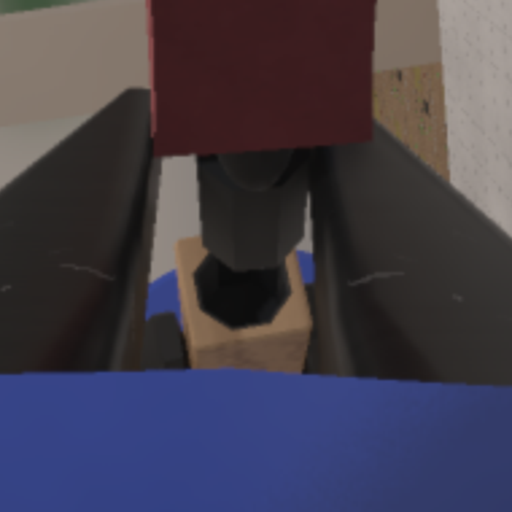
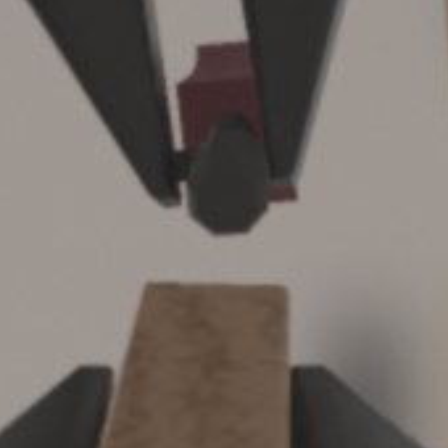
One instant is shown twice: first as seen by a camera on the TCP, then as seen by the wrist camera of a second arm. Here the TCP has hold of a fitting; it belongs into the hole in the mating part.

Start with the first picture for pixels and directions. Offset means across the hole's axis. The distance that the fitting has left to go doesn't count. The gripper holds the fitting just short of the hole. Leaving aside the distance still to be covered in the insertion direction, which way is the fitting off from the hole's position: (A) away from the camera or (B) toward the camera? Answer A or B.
B
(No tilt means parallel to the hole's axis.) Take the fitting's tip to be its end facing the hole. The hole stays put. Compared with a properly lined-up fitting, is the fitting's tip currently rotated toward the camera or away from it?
The tip is rotated 5° toward the camera.
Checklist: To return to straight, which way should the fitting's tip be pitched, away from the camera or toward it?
The tip should be pitched 5° away from the camera.
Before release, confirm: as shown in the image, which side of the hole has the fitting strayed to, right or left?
Right
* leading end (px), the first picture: (251, 235)
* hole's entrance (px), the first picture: (242, 283)
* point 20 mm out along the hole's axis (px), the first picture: (244, 213)
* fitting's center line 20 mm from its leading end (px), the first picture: (251, 114)
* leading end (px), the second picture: (225, 202)
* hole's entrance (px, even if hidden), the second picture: (215, 348)
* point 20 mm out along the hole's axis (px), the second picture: (226, 258)
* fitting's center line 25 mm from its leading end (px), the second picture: (236, 149)
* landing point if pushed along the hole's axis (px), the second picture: (211, 305)
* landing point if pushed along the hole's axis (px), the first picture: (246, 320)
